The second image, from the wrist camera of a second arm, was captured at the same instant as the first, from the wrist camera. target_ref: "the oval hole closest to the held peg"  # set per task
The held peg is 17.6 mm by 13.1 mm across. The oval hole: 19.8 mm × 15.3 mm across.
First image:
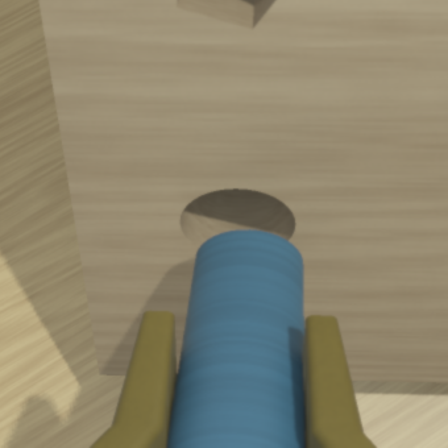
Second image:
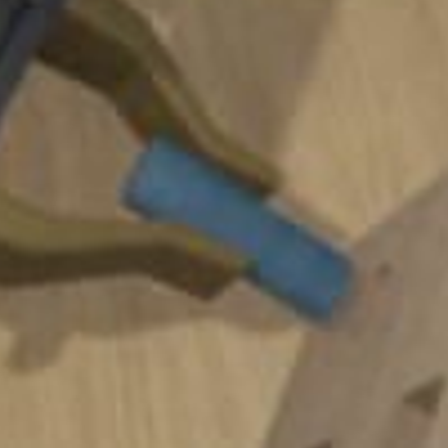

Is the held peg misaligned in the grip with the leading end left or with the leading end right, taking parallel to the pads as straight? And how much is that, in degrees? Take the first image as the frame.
right, 2°
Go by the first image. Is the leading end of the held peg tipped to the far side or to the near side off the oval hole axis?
far side
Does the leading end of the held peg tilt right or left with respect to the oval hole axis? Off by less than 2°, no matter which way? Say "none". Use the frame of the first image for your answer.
none
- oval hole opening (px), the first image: [237, 223]
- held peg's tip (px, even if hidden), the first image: [249, 260]
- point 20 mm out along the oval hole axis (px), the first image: [232, 309]
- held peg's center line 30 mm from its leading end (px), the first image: [239, 399]
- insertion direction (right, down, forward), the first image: [0.05, -0.57, 0.82]
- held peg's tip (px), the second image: [333, 290]
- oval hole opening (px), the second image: [369, 300]
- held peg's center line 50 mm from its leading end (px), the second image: [144, 174]
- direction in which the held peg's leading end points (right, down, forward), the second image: [0.79, 0.51, 0.33]
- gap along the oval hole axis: 9.0 mm
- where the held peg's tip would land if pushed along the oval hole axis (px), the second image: [366, 309]
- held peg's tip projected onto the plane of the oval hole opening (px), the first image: [250, 224]
